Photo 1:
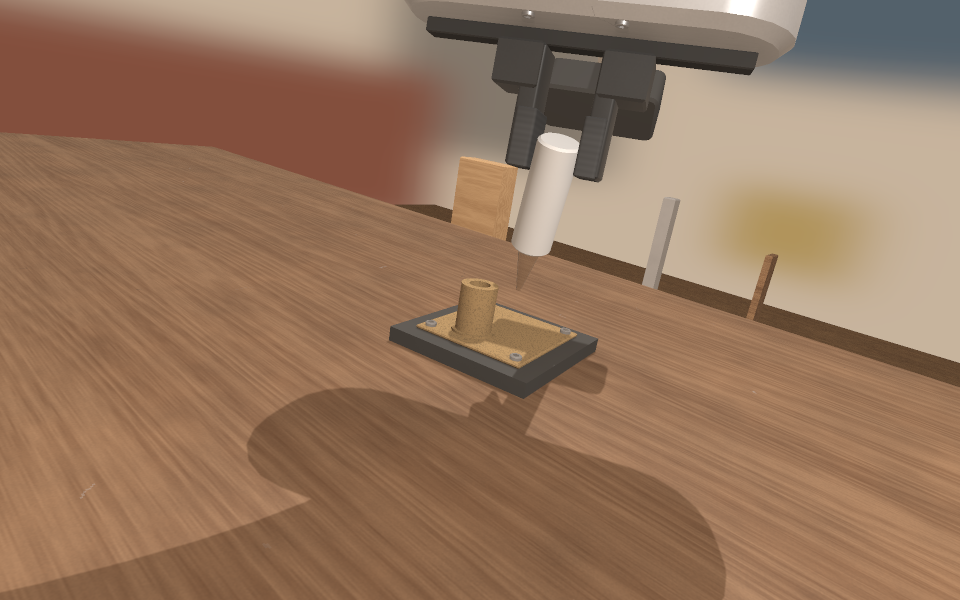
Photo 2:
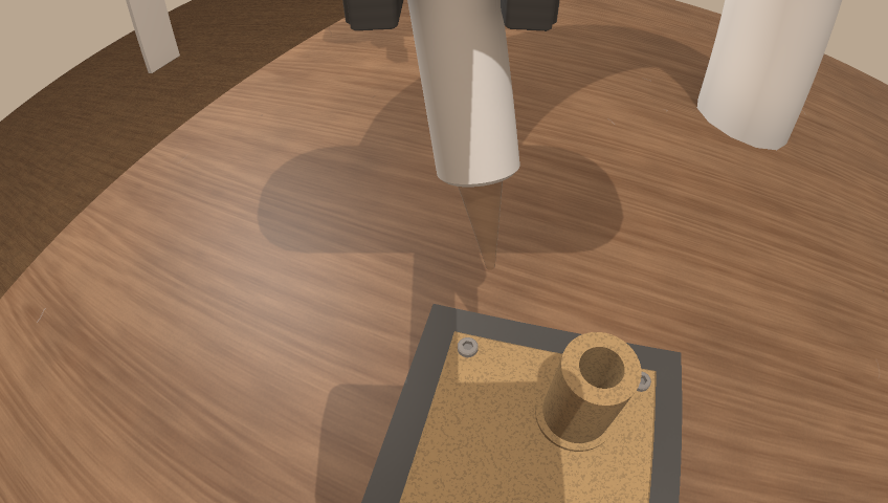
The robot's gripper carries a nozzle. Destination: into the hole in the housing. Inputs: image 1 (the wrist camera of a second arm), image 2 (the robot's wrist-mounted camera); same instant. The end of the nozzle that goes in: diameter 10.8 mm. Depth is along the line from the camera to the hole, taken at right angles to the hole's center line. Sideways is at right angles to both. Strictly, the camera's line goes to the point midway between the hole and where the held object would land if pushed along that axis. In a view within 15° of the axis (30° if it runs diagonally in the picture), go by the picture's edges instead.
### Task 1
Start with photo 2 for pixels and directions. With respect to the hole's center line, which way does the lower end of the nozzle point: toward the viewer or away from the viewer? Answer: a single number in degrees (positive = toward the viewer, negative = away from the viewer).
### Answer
14
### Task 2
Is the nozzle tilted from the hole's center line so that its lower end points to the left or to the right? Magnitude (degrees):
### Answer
Right, 14°
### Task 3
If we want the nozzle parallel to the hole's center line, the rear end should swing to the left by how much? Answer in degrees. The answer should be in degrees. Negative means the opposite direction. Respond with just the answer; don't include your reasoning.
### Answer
-14
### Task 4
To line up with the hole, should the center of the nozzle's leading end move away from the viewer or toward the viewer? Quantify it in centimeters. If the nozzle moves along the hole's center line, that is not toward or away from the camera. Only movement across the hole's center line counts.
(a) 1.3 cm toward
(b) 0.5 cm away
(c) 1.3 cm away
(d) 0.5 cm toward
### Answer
a
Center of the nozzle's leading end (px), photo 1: [518, 289]
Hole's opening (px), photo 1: [480, 284]
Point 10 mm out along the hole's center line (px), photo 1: [483, 265]
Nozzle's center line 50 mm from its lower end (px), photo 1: [545, 195]
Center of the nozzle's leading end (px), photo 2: [490, 267]
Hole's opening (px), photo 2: [602, 367]
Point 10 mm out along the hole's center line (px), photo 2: [614, 344]
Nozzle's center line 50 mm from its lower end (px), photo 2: [462, 54]
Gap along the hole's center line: 0.9 cm
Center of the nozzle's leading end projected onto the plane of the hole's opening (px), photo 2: [488, 290]
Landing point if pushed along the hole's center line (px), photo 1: [515, 306]
